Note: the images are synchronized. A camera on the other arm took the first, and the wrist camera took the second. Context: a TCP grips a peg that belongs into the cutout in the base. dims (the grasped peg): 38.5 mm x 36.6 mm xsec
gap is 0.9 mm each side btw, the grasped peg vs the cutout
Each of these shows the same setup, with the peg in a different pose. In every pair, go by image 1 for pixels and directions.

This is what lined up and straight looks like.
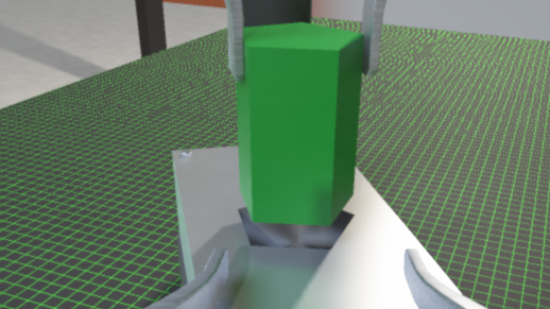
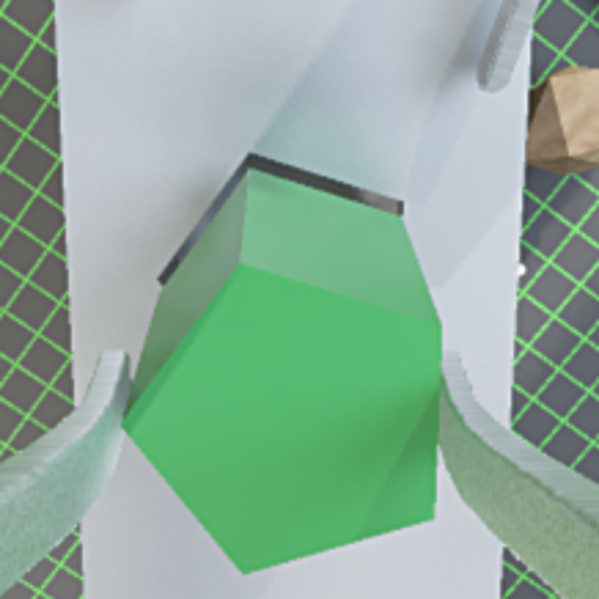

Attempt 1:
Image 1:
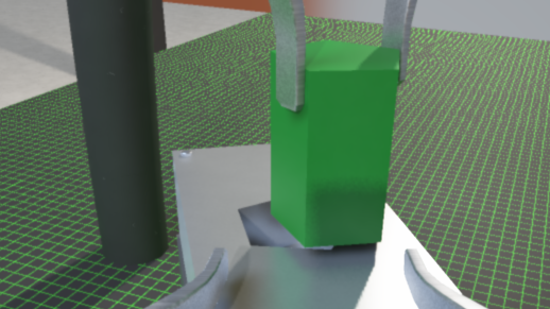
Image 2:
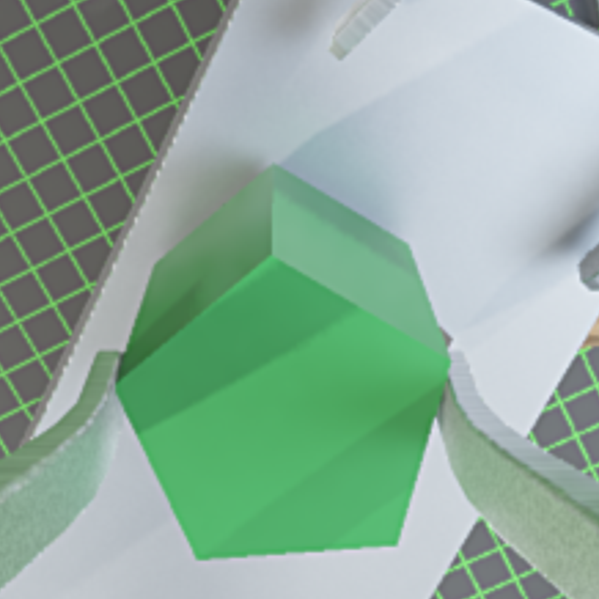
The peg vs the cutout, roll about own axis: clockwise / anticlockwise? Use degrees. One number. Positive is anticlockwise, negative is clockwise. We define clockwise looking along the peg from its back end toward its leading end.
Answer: 13
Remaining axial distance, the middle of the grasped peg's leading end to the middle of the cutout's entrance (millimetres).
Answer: 4.0 mm

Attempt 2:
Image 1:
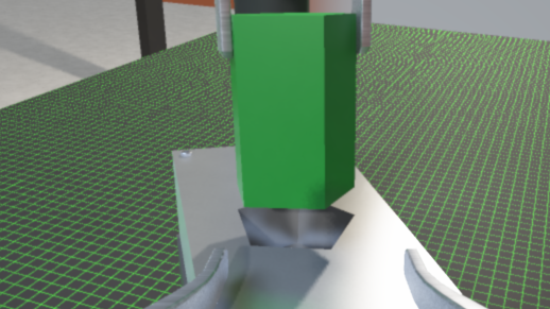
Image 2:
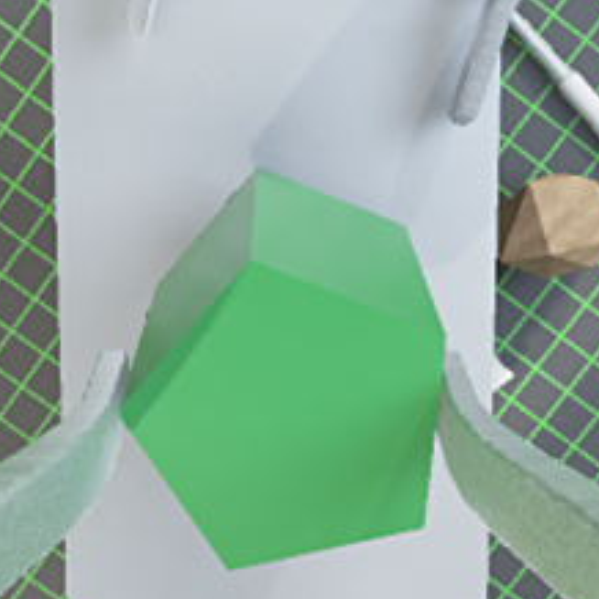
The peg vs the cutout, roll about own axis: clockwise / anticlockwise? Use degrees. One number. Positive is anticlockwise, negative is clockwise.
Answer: -4
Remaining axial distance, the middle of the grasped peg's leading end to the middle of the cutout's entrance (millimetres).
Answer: 13.9 mm

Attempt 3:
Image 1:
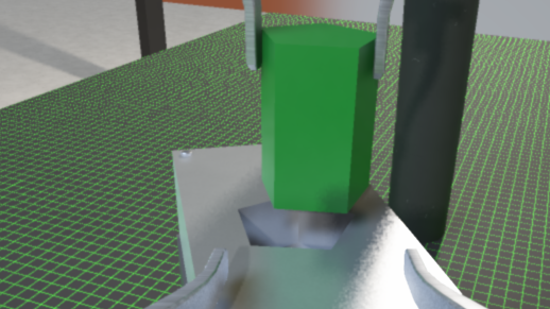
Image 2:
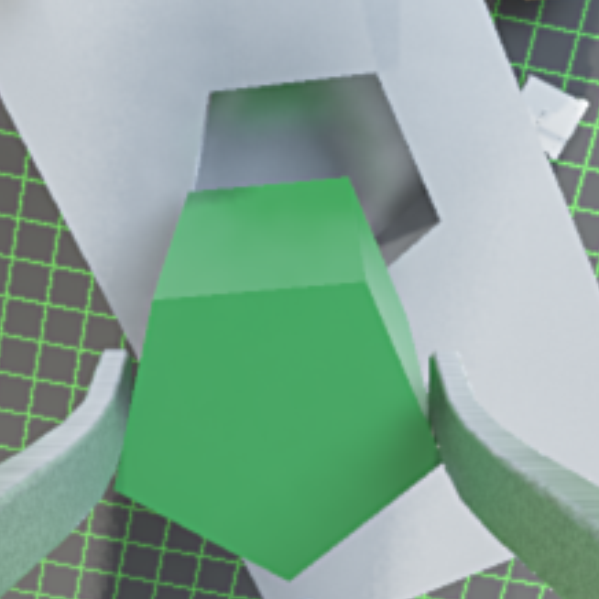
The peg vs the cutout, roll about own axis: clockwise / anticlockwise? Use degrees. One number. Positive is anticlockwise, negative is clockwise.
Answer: -1
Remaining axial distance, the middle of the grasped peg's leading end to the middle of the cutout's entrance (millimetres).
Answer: 5.7 mm

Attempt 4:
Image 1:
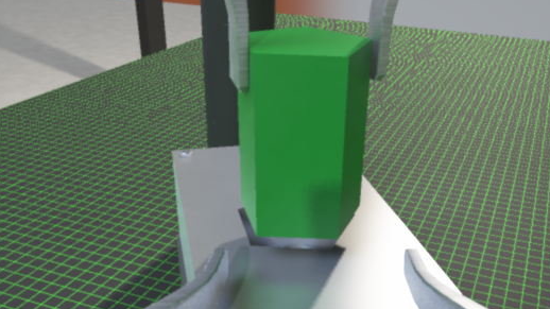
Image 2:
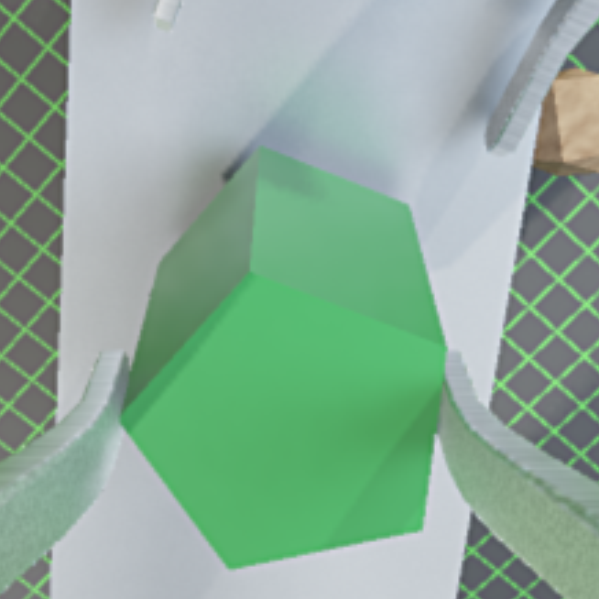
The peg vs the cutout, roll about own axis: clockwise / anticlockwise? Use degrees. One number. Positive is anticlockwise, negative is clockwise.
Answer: 1
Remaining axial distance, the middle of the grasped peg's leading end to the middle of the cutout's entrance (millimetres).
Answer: 8.4 mm
